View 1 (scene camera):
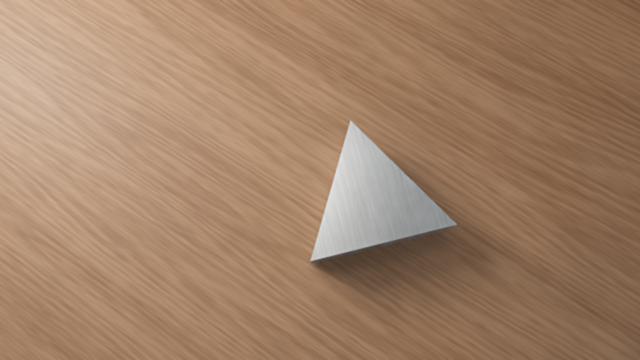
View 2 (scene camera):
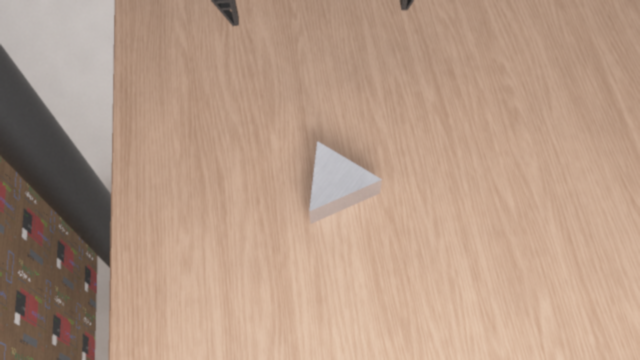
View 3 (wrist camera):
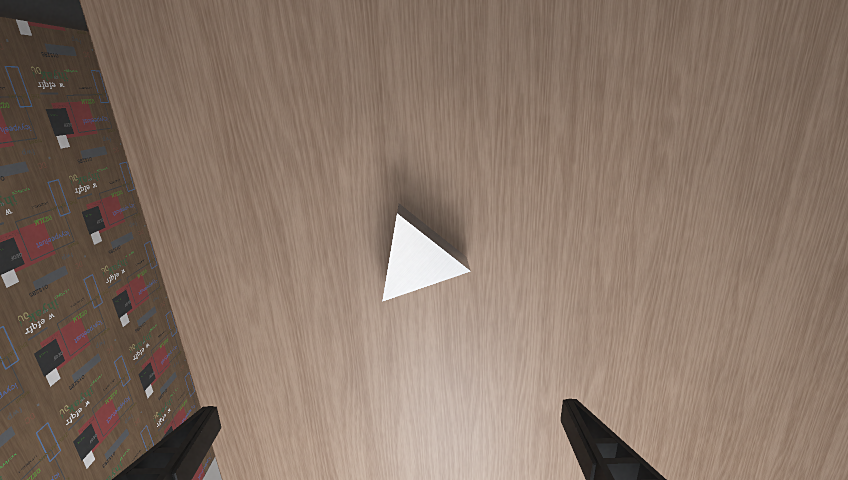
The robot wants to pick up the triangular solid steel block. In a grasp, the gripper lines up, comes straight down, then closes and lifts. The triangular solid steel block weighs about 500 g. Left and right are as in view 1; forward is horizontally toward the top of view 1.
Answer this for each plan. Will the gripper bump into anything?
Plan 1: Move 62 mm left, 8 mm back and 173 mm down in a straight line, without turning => No
